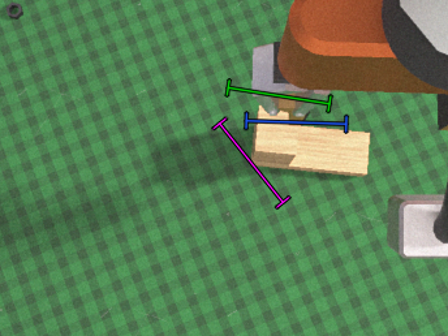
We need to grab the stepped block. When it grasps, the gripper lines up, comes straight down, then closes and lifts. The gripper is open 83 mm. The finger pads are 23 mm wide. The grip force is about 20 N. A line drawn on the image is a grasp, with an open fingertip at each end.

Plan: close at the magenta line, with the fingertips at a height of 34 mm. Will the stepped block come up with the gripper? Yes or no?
No
